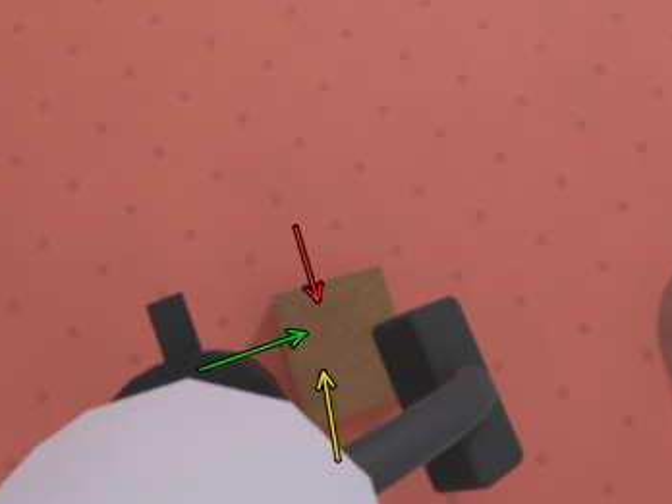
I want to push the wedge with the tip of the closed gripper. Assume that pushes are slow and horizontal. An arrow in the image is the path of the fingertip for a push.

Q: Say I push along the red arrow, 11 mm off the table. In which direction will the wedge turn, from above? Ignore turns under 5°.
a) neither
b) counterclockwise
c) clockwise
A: a
